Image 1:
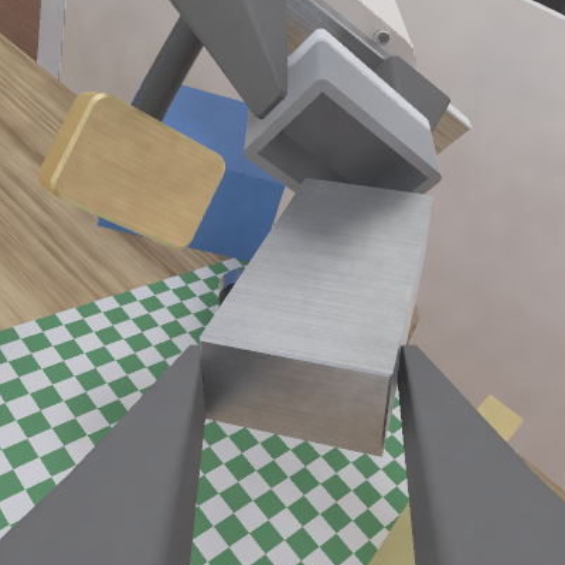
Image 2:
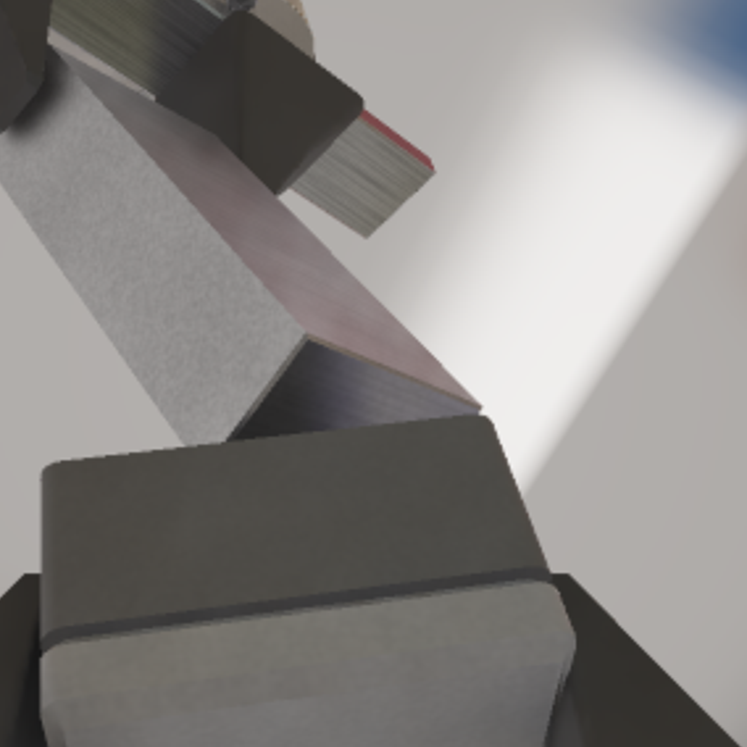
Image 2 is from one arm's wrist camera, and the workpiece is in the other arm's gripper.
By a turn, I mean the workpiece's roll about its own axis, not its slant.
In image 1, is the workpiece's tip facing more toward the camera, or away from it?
away

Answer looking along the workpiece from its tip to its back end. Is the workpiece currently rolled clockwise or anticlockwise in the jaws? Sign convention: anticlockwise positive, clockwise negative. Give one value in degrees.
2

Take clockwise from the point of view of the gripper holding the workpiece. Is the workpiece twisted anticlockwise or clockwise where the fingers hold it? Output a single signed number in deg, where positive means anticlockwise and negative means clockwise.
-2

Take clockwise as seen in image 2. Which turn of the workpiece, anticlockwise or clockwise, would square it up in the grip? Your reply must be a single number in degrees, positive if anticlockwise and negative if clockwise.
-2
